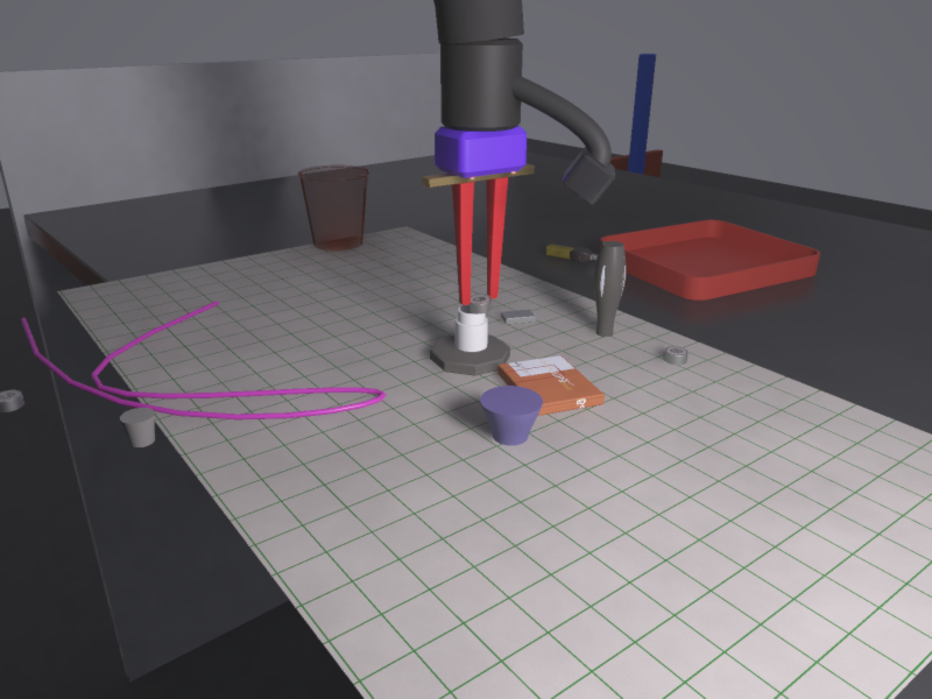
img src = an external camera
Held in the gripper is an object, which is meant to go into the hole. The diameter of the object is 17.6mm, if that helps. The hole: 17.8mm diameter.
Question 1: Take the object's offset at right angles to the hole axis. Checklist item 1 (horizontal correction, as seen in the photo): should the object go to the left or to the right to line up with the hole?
Left
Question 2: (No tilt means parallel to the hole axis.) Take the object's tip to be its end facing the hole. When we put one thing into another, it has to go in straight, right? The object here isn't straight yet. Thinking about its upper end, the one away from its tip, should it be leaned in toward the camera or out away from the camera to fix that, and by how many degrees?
Out away from the camera, 6.1 degrees.
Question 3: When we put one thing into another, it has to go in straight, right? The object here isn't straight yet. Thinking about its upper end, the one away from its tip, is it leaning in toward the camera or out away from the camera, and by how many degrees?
In toward the camera, 6.1 degrees.
